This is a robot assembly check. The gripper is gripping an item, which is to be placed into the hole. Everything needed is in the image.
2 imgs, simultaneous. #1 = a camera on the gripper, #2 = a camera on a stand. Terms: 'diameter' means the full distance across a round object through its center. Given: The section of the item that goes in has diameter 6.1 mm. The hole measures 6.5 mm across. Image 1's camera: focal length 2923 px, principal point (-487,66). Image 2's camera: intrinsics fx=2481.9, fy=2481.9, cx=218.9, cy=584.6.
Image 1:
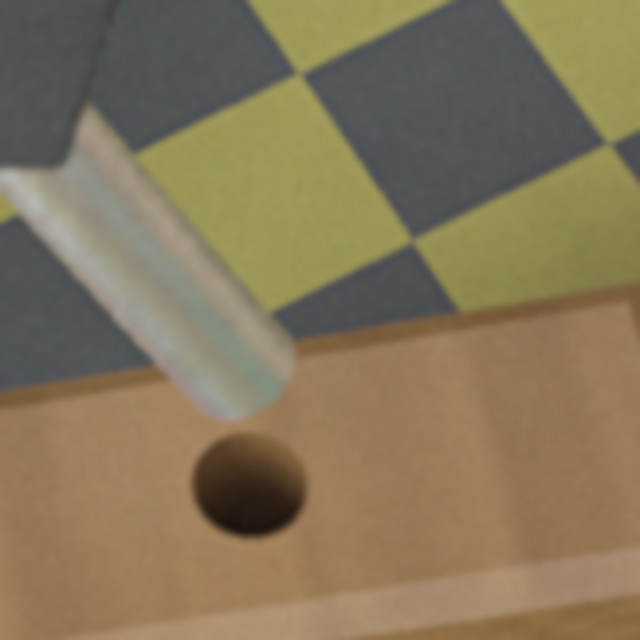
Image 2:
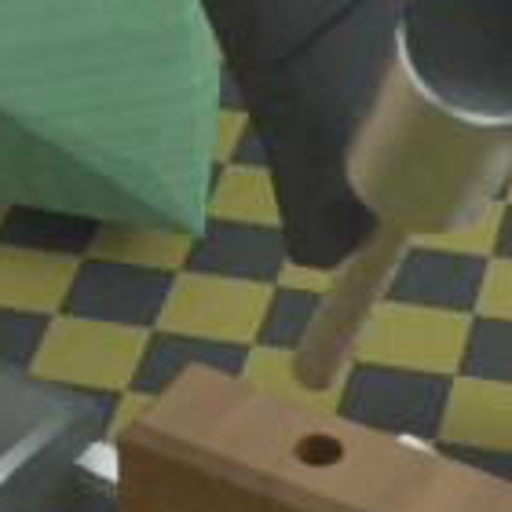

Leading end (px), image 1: (244,373)
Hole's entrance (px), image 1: (249,485)
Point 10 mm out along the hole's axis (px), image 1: (246,419)
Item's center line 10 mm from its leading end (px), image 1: (152,269)
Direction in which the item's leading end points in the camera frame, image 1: [0.61, 0.59, 0.53]
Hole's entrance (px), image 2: (318,450)
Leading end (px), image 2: (314,369)
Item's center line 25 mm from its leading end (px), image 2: (361,278)
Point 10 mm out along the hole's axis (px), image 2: (320,388)
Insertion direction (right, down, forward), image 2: [0.00, 0.73, 0.68]
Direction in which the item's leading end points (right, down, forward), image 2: [-0.18, 0.33, 0.93]
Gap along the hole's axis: 1.36 cm
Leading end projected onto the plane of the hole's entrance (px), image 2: (311,454)
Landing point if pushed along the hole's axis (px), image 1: (249,465)
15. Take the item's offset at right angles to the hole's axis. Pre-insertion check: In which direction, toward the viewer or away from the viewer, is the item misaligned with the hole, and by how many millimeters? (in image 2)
Toward the viewer, 0.9 mm
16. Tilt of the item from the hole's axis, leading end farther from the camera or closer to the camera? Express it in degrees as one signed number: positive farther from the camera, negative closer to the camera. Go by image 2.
27
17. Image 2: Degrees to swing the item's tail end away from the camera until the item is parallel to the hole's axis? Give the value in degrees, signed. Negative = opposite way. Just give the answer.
27
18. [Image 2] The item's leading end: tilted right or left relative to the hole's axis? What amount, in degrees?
12 deg left
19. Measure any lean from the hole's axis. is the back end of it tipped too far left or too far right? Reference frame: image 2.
right
